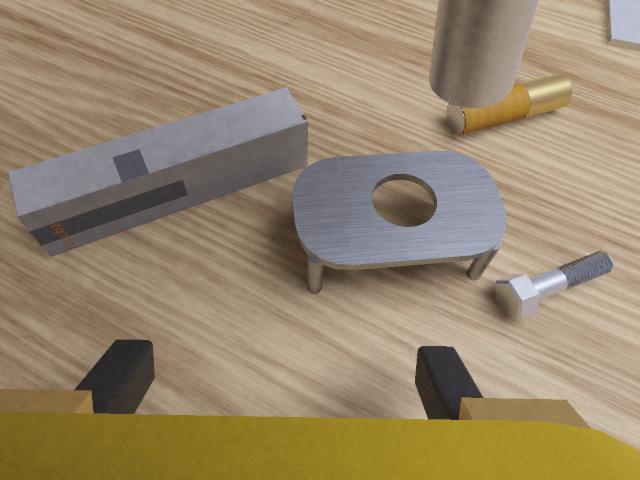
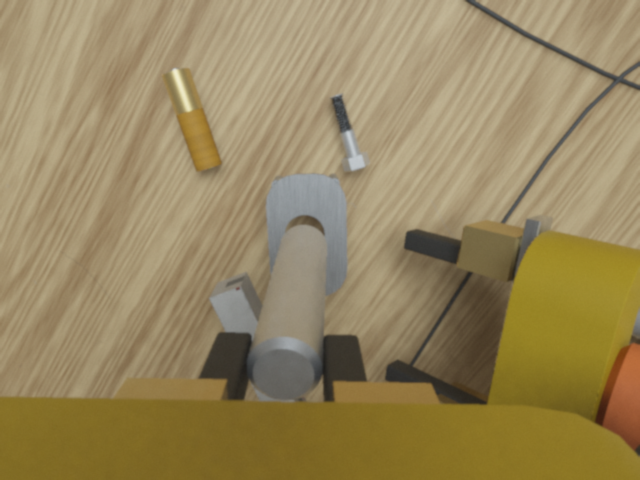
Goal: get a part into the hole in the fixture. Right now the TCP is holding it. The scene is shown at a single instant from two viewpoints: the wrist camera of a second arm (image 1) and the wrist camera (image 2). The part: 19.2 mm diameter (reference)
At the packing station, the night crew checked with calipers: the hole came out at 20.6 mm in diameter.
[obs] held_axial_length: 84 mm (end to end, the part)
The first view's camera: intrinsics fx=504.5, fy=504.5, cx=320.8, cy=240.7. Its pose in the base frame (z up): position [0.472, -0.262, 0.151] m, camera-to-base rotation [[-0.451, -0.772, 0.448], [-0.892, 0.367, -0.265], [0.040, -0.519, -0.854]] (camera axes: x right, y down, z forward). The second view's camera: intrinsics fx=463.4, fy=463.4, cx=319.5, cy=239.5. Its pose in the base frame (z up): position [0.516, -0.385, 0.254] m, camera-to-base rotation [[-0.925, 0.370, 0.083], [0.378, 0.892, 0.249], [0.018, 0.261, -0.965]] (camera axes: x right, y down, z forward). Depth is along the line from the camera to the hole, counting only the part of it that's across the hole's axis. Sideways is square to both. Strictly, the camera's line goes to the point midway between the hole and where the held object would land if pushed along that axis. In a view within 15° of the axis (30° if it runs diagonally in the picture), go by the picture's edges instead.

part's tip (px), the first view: [469, 86]
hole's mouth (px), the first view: [404, 199]
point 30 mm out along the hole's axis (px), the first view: [425, 131]
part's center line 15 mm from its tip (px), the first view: [481, 29]
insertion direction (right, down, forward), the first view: [-0.04, 0.52, 0.85]
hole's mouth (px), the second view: [304, 234]
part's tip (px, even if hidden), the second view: [304, 245]
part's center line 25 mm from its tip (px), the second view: [299, 270]
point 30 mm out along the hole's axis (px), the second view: [303, 251]
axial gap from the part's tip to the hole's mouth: 45 mm
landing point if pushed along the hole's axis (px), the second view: [305, 220]
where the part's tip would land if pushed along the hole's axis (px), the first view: [427, 199]
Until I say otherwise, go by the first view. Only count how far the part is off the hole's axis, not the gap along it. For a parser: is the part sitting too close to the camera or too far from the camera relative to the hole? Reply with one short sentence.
It is too far from the camera.
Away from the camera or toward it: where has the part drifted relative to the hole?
Away from it
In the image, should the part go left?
Yes
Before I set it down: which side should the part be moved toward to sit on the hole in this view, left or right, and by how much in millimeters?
Left, 7 millimeters
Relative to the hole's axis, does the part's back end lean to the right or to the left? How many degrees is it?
left, 7°
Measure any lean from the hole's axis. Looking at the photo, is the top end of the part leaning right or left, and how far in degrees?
Left, 7°
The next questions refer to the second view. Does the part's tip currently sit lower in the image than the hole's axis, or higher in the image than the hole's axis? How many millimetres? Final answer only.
higher, 7 mm
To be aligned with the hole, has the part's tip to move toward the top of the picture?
no
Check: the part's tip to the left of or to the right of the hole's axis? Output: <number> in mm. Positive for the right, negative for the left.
0
